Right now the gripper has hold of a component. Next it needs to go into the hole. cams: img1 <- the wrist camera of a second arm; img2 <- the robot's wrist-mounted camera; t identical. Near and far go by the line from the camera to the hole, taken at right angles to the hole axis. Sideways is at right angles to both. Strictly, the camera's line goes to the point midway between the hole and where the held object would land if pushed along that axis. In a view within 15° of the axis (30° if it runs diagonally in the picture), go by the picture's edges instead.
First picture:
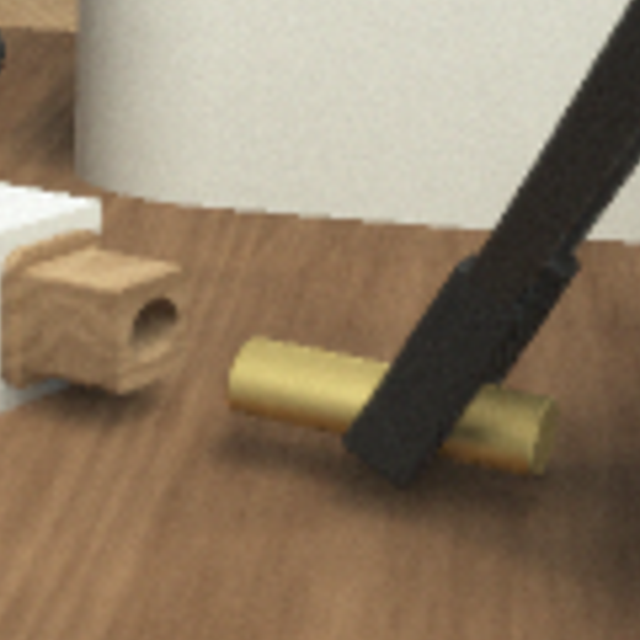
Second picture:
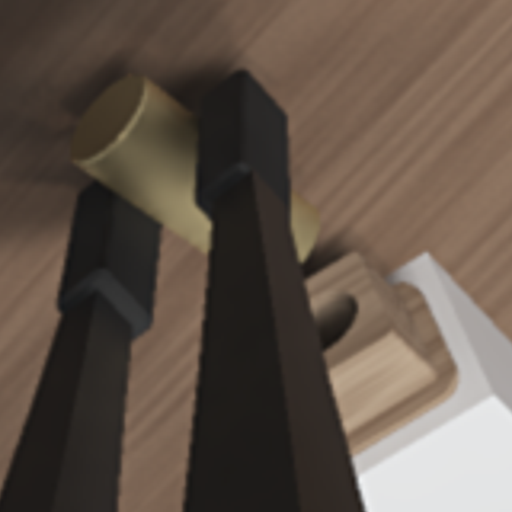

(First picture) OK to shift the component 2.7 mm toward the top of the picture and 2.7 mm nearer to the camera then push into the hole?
Not yet. That move goes the wrong way. Swing the component's tail end 6.5° nearer to the camera, pivoting on its tip. Twist it 18.2° clockwise, as seen from its tail end. Move the component 2.7 mm toward the top of the picture and 2.7 mm further from the camera. Then guide it straight in.

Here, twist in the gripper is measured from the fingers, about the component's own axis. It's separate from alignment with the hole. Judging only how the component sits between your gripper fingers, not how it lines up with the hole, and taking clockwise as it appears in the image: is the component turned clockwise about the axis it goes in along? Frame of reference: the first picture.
No
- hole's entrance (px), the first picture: [154, 329]
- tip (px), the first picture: [242, 373]
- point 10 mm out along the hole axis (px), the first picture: [239, 346]
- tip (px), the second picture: [285, 247]
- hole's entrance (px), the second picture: [315, 326]
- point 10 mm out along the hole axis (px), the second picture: [272, 286]
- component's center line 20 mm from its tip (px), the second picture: [172, 165]
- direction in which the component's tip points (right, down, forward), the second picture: [0.56, 0.54, 0.62]
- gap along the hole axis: 12.1 mm
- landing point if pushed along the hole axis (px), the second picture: [336, 296]
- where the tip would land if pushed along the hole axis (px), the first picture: [139, 351]

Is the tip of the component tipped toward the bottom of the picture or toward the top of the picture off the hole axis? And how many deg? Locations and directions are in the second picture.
up, 5.4°

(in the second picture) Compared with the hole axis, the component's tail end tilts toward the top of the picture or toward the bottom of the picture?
down
